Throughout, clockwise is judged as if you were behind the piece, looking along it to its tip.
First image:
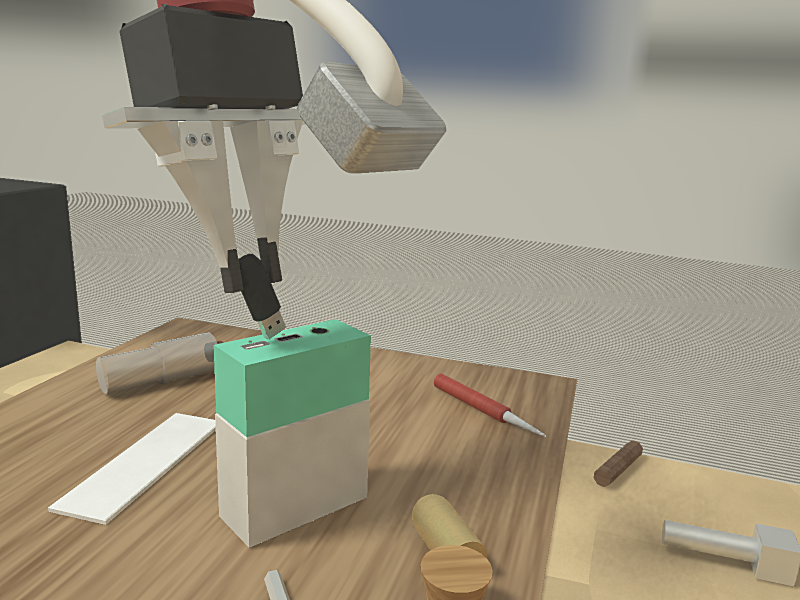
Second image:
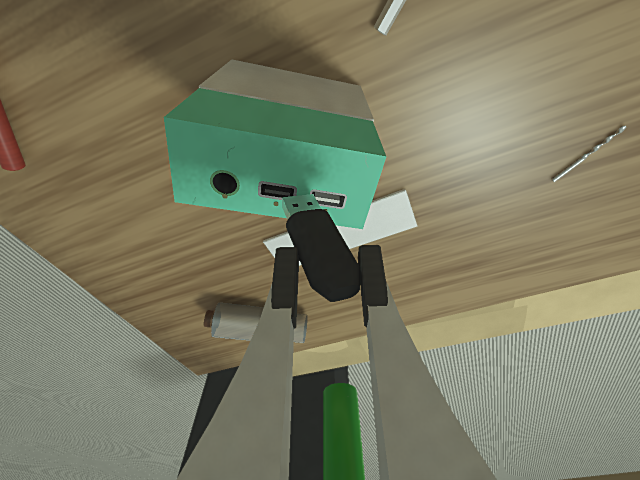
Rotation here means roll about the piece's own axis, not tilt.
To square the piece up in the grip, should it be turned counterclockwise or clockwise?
Counterclockwise
